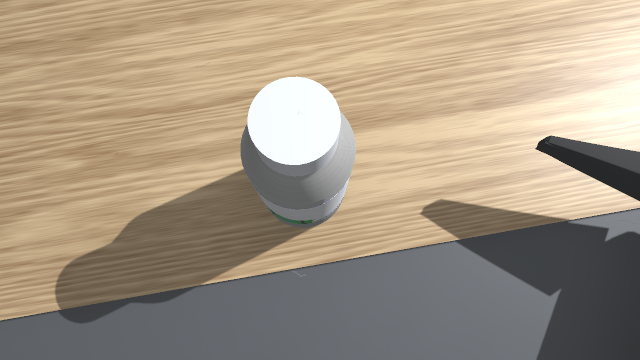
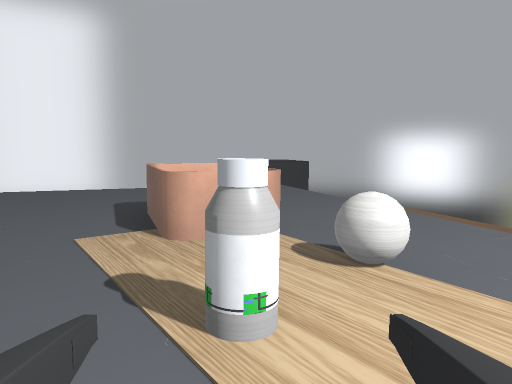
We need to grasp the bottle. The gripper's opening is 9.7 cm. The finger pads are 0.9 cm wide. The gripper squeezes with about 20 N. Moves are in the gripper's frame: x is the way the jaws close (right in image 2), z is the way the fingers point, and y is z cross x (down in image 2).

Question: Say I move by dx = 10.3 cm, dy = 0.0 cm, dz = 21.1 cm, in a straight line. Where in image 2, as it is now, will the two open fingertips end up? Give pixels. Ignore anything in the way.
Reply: (305, 214) and (411, 214)

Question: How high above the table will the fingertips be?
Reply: 4.2 cm

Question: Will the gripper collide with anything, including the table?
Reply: Yes.

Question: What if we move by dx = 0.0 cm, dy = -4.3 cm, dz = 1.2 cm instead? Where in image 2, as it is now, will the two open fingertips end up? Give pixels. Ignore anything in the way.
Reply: (106, 192) and (382, 194)

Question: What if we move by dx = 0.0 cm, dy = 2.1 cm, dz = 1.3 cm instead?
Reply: (113, 363) and (373, 362)
